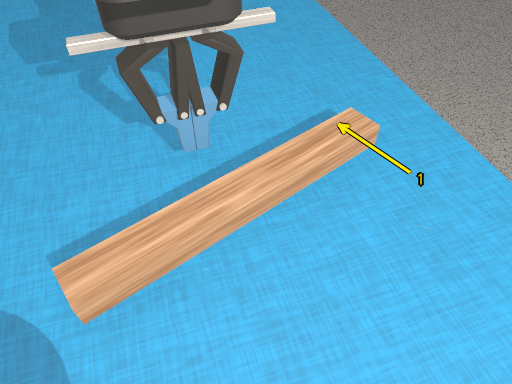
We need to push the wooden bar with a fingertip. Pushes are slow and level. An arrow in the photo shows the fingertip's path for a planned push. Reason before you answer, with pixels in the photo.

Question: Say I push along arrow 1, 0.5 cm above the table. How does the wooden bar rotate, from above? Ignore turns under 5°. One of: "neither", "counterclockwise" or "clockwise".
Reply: Center of mass: (243, 194)
Path: (409, 171) to (339, 124)
Looking along the push, its line passes 10.4 cm right of the center of mass.
Pushing on the right turns it counterclockwise.
Answer: counterclockwise
